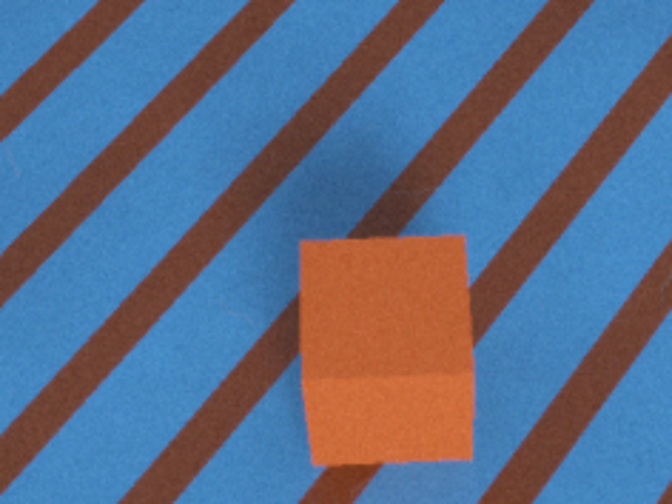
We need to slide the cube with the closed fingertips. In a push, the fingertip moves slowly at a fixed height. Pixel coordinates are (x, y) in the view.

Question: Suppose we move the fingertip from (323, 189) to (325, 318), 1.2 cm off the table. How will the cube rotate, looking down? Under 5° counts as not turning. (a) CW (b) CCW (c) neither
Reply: b
